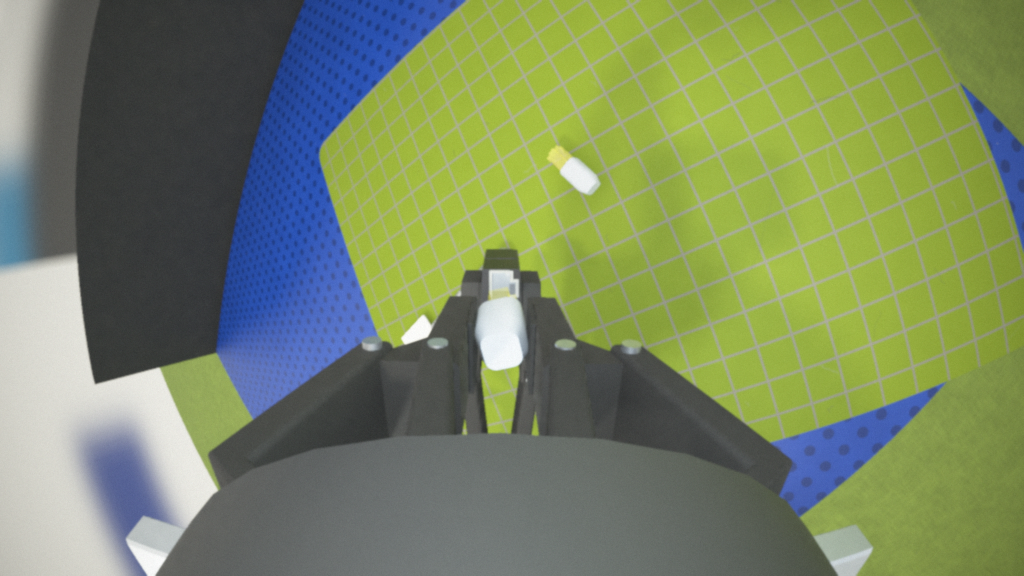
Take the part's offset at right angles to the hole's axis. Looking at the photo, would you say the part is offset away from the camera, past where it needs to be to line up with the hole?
Yes
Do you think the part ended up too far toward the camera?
No
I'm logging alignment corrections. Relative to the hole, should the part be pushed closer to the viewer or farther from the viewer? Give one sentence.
It should be pushed closer to the viewer.
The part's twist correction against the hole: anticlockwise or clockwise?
The twist correction is clockwise.
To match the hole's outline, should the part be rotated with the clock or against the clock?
with
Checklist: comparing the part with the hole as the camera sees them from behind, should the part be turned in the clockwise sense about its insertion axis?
Yes
